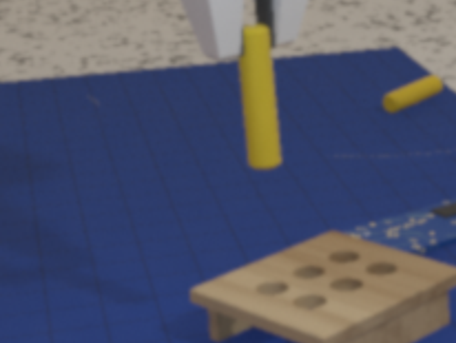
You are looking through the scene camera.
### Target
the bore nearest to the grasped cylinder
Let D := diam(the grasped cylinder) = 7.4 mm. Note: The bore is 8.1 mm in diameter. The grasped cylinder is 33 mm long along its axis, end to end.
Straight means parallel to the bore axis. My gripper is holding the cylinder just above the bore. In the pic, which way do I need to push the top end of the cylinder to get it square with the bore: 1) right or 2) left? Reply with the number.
1
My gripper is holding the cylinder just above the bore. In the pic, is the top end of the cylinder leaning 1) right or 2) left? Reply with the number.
2
